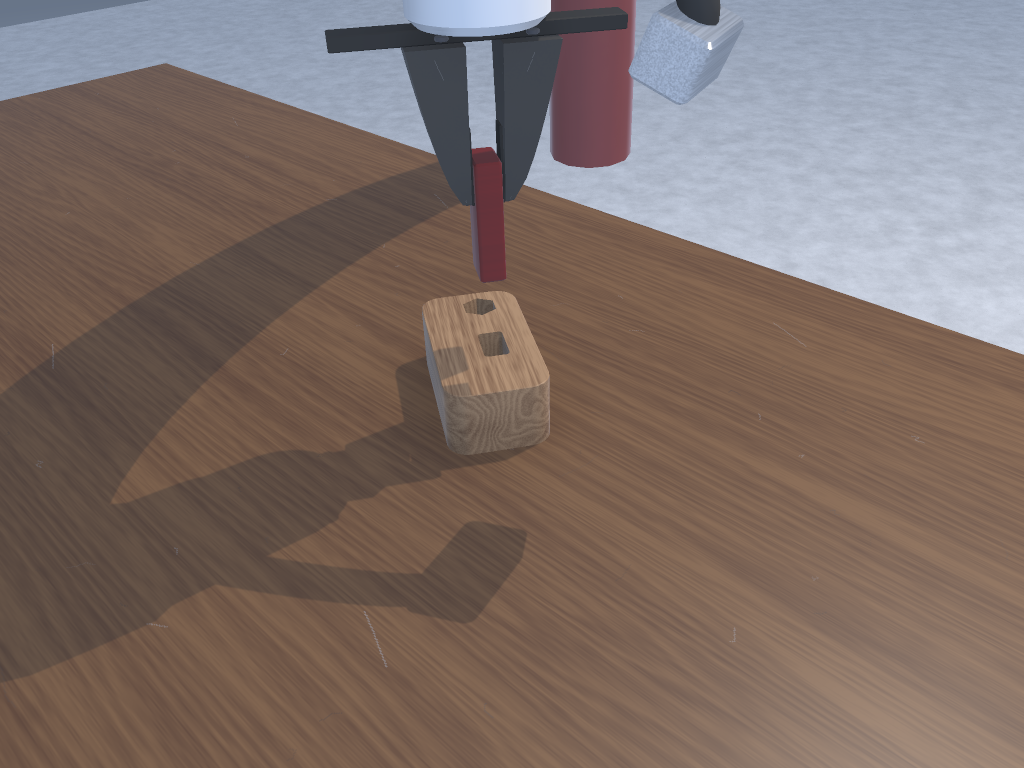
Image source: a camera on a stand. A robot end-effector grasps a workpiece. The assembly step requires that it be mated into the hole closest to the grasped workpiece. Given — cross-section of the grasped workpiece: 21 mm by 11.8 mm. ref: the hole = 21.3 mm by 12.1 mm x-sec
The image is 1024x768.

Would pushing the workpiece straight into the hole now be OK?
Yes. It's lined up and straight, so guide it straight in.
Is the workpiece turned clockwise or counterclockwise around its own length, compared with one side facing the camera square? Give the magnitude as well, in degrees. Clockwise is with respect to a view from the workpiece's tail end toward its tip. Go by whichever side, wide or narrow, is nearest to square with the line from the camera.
Counterclockwise, 9.4°
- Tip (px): [489, 272]
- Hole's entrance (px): [493, 343]
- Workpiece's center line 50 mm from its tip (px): [484, 165]
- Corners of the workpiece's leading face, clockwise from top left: [475, 264], [496, 262], [504, 280], [482, 283]
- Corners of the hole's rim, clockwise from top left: [476, 334], [501, 331], [510, 353], [484, 357]
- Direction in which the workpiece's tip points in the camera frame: [0.03, 0.83, 0.55]
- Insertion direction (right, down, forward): [0.03, 0.83, 0.56]
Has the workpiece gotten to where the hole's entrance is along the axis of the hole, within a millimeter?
No
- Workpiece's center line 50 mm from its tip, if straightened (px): [484, 165]
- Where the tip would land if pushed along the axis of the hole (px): [493, 344]
